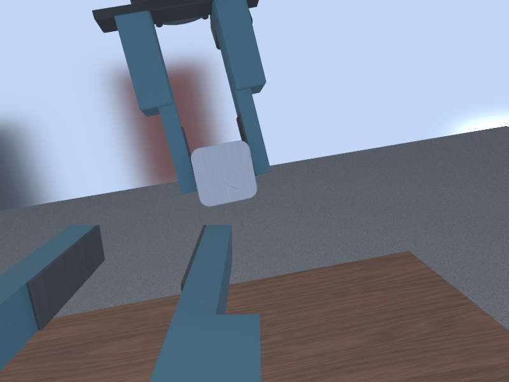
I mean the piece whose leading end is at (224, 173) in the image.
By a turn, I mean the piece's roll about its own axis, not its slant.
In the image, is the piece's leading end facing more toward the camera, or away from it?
Toward
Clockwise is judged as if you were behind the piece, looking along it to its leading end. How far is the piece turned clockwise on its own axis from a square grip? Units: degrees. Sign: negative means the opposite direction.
-3
